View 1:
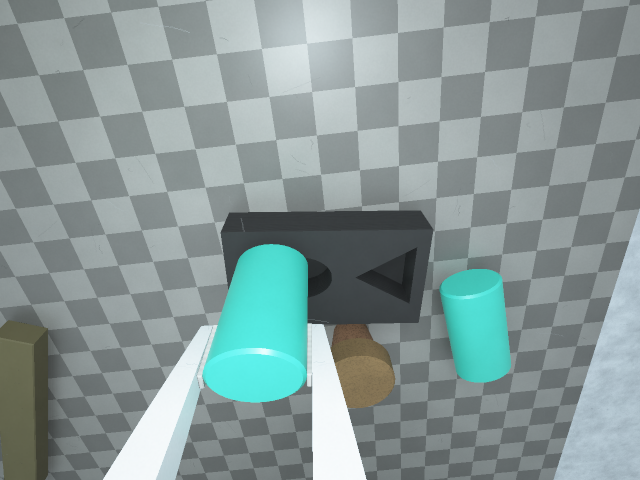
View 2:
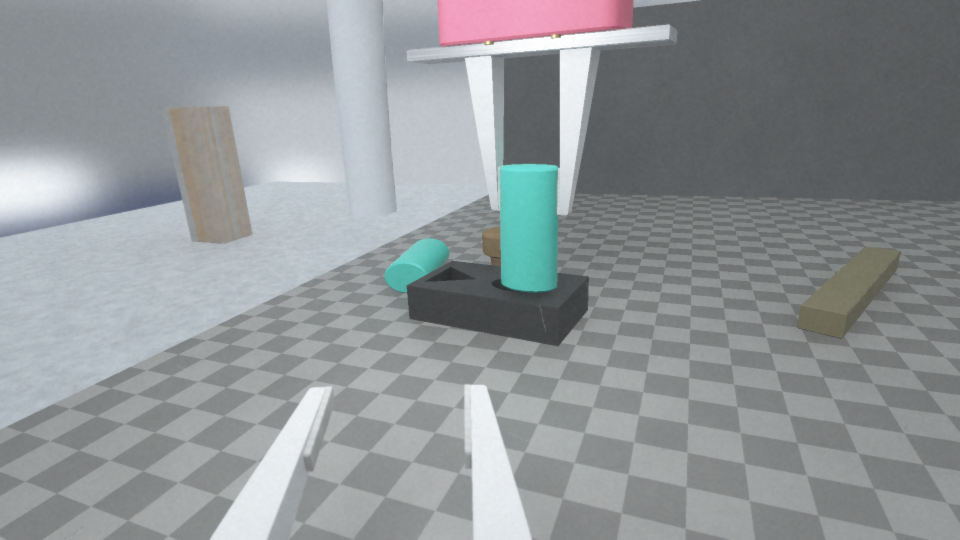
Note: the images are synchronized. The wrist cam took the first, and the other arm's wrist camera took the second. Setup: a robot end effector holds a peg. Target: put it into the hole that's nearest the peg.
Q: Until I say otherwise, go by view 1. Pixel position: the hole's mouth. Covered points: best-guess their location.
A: (298, 278)
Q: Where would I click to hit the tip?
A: (272, 265)
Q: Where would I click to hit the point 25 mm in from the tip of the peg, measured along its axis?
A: (267, 298)
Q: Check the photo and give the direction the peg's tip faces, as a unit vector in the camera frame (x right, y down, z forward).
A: [-0.02, -0.48, 0.88]
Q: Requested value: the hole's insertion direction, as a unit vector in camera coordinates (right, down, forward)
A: [-0.03, -0.47, 0.88]
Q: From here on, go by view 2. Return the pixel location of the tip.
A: (528, 285)
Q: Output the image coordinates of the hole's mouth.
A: (517, 284)
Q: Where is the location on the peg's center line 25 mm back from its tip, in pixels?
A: (528, 242)
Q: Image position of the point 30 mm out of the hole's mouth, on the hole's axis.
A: (516, 235)
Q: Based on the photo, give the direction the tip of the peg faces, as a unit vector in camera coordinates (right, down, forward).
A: [0.03, 0.95, 0.31]
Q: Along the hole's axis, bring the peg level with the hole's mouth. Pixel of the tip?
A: (528, 292)
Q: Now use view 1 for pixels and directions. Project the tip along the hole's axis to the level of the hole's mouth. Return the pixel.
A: (273, 260)
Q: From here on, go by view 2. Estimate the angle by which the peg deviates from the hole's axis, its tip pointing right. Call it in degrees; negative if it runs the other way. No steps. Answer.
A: -1
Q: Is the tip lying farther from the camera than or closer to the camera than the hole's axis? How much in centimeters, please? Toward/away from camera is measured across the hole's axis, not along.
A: 1.41 cm closer
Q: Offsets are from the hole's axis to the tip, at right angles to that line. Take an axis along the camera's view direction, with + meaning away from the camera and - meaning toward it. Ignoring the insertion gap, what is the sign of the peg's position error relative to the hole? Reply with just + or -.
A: -
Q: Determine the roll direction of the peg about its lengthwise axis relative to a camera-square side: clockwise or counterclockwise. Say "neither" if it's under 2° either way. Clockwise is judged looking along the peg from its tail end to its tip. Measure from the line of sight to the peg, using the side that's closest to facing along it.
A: Clockwise
